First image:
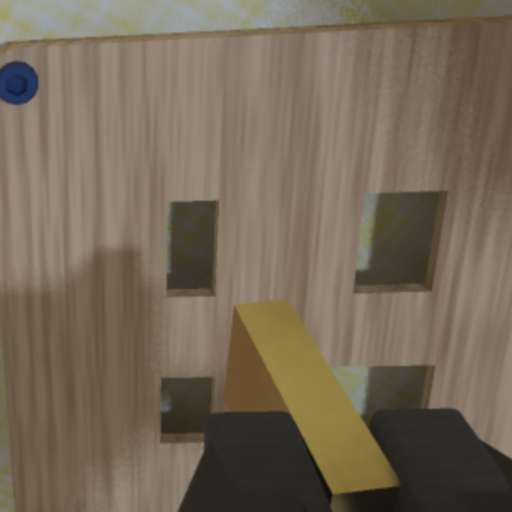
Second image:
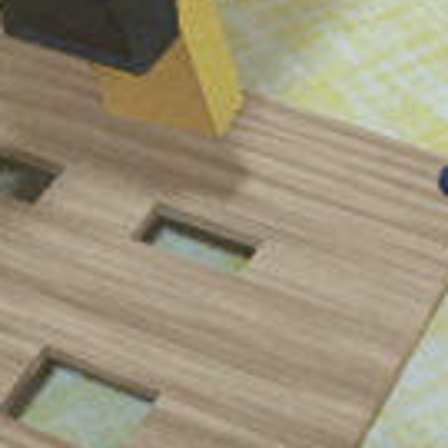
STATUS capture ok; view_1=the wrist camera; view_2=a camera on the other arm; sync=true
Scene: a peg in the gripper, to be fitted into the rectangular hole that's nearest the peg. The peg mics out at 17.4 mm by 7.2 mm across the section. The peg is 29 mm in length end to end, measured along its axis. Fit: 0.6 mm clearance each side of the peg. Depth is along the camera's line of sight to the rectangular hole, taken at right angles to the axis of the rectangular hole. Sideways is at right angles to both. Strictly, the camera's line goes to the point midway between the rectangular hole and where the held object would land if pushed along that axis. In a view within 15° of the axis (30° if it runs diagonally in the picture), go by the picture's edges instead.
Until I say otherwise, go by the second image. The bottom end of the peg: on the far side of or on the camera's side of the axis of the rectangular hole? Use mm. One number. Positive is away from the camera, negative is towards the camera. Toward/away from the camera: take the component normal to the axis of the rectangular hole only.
-3.2

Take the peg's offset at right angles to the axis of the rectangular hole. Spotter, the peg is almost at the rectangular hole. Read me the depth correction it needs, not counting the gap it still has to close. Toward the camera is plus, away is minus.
-3.2 mm

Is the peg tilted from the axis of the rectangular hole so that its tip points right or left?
Right

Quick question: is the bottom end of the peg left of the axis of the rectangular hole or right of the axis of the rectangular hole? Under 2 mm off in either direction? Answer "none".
none

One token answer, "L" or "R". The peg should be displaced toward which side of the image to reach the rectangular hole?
R
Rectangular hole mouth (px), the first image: [192, 250]
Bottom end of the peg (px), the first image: [254, 350]
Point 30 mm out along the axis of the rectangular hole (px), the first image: [229, 357]
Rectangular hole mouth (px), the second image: [196, 238]
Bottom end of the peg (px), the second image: [176, 107]
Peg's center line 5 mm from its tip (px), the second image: [166, 80]
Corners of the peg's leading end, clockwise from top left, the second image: [135, 78], [244, 99], [219, 137], [109, 114]
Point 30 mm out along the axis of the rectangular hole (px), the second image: [184, 86]
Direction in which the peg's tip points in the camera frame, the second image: [0.19, 0.58, 0.79]
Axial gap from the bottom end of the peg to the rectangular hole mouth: 29.2 mm
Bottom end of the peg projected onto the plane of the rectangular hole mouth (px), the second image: [188, 254]
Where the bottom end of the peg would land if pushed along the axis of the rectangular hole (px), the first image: [212, 246]
